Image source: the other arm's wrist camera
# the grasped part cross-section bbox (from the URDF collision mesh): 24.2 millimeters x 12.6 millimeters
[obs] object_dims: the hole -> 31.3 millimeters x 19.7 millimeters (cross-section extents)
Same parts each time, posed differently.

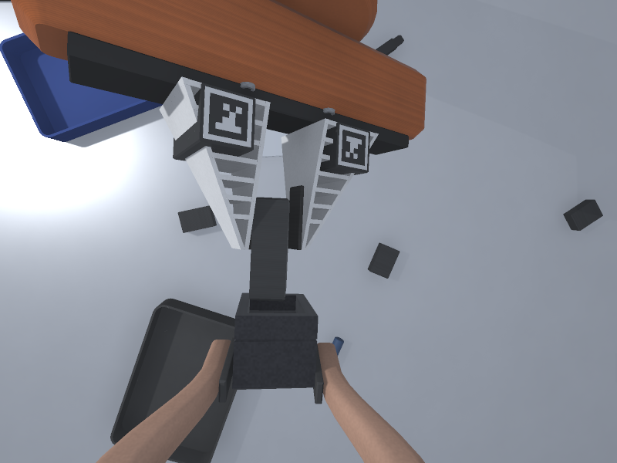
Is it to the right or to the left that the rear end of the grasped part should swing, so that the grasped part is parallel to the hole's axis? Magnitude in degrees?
0°

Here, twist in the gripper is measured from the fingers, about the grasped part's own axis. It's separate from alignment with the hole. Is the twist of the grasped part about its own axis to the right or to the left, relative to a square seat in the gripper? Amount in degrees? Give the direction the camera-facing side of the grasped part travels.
32° left

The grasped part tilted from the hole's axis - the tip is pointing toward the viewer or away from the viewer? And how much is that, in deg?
0°

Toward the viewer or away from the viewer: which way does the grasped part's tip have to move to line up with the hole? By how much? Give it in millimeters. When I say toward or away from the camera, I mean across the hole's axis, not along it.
2 mm toward

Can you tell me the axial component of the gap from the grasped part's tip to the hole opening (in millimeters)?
3

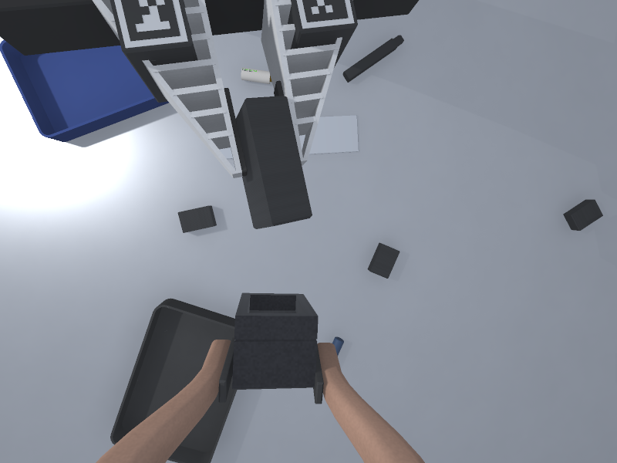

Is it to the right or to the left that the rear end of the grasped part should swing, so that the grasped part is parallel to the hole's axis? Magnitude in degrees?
15° right

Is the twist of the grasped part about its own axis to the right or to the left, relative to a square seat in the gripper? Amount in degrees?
11° right

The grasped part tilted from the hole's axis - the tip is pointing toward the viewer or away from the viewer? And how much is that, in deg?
2° away

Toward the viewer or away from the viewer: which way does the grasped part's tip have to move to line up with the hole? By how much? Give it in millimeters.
20 mm away

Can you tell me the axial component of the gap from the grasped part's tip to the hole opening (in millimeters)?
30

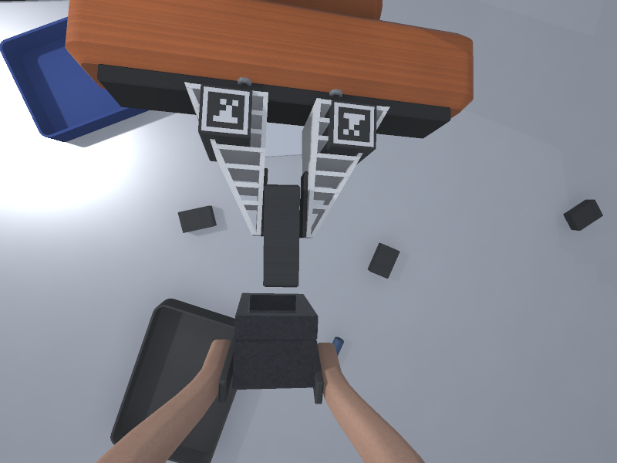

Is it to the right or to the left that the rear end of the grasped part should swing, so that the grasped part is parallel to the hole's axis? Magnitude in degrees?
2° right

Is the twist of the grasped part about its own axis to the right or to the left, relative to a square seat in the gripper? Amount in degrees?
9° left

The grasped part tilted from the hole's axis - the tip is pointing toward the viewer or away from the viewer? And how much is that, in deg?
1° away

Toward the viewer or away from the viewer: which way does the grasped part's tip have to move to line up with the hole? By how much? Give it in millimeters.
3 mm toward

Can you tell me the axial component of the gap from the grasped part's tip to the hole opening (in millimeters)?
8

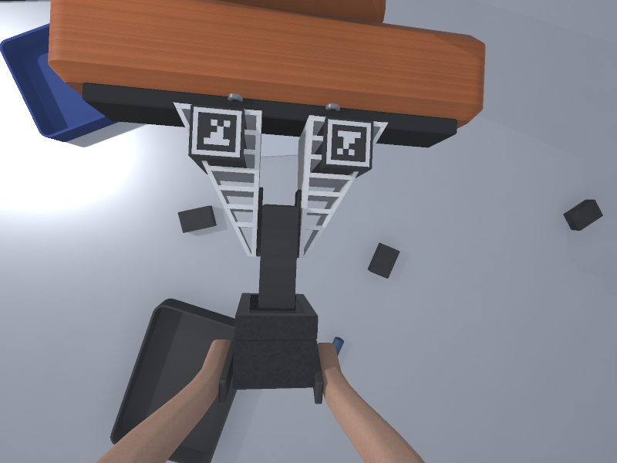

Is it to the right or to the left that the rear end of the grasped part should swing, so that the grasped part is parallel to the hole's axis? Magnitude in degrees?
0°

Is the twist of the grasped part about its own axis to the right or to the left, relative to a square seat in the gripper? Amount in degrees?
0°

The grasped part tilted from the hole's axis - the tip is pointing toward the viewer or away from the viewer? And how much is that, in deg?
0°

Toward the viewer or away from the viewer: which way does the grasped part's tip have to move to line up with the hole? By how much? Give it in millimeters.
0 mm

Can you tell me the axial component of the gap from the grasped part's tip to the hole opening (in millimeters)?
0

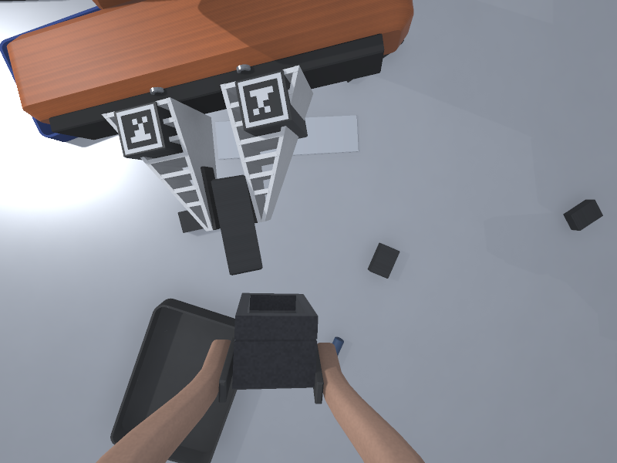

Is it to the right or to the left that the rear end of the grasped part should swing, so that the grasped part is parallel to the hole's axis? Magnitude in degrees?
13° right

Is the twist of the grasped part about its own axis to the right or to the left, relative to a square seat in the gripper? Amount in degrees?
19° right

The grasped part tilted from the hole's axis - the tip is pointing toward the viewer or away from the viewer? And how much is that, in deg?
4° away

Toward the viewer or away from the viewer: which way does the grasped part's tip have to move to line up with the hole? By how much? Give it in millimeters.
13 mm toward

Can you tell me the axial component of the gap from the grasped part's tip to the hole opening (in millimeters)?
12

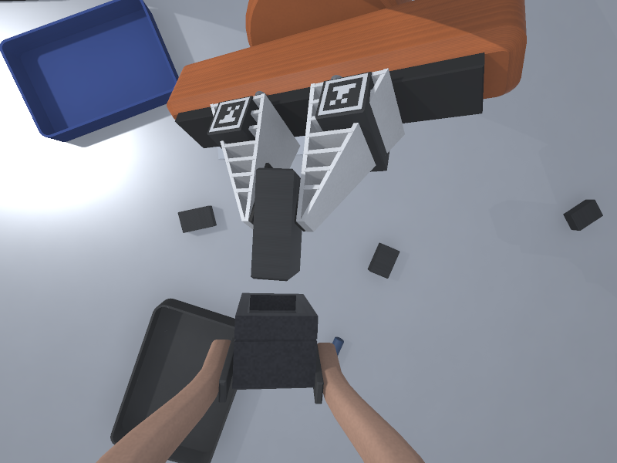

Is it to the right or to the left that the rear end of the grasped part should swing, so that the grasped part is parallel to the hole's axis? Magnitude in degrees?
0°

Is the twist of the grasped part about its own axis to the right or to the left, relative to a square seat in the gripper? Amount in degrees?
20° right

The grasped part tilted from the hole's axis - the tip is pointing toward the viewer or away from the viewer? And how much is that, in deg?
0°

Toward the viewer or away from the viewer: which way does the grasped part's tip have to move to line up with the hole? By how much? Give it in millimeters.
7 mm away

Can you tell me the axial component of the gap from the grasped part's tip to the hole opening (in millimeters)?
11

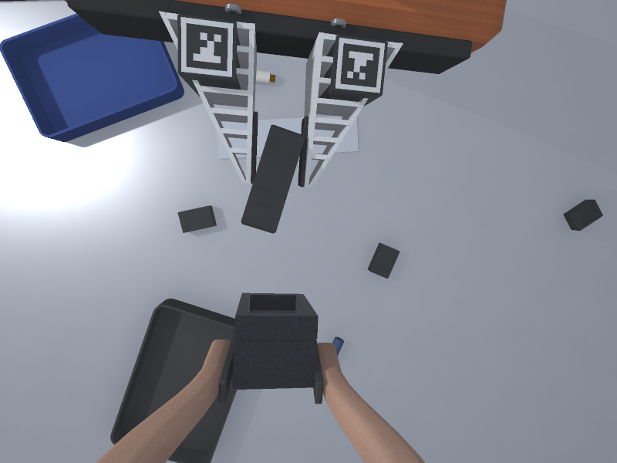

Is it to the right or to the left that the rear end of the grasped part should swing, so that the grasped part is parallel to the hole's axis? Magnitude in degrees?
15° left

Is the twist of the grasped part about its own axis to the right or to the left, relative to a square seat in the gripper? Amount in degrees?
0°

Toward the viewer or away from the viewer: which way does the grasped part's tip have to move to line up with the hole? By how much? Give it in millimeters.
1 mm toward

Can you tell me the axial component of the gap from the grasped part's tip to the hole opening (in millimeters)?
28

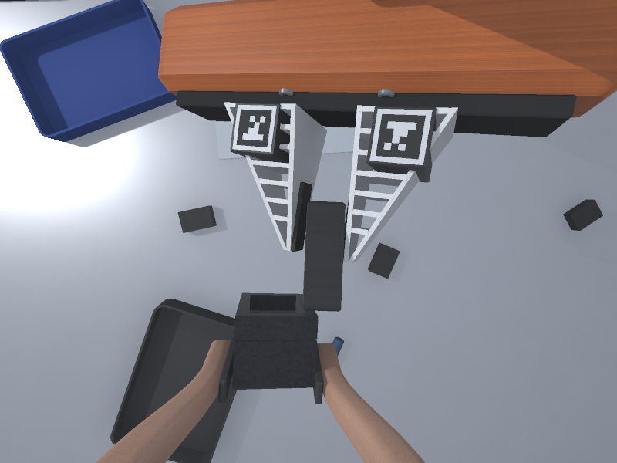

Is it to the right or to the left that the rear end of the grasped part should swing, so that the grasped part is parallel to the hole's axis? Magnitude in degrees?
0°

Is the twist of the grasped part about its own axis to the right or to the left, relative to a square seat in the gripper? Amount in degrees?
22° right

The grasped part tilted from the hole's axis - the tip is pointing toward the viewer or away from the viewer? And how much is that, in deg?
0°

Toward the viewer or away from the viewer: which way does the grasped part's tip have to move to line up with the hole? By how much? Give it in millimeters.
5 mm away

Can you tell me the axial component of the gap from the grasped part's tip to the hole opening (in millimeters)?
2
